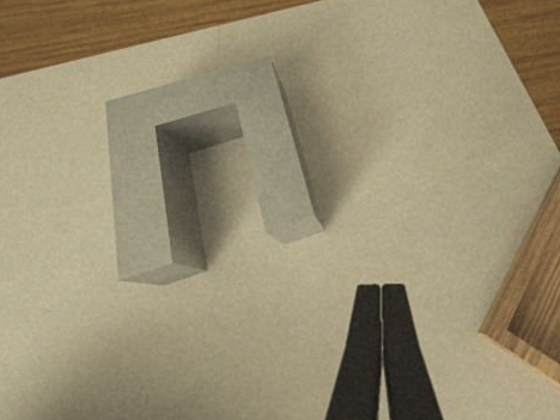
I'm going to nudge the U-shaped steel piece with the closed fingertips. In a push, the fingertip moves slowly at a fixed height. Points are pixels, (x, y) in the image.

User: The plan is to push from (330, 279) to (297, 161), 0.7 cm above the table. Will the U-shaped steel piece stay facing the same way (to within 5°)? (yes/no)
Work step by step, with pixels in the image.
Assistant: In the image, it goes mostly up.
The center of mass is at (216, 157). Projected to the push's height, it's at (223, 164).
The push's line passes right of the center of mass.
Pushing up, right of the center of mass, turns it counterclockwise.
Answer: no
